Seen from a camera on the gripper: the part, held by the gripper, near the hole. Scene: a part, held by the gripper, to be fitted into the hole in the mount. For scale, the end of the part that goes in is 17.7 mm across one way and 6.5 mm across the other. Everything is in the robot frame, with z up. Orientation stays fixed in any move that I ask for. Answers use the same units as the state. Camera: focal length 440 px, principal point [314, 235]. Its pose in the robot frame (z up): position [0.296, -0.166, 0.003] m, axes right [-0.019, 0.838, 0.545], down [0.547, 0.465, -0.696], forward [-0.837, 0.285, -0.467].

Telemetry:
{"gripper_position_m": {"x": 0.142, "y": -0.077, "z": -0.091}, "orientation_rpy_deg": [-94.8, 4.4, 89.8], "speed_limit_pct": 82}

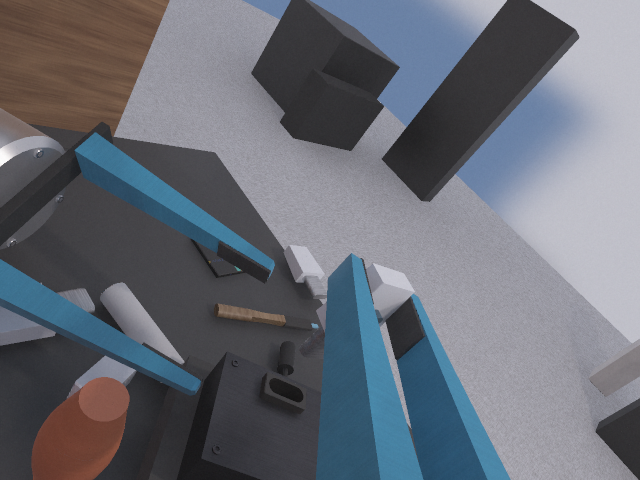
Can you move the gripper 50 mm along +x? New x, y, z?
{"x": 0.192, "y": -0.077, "z": -0.091}
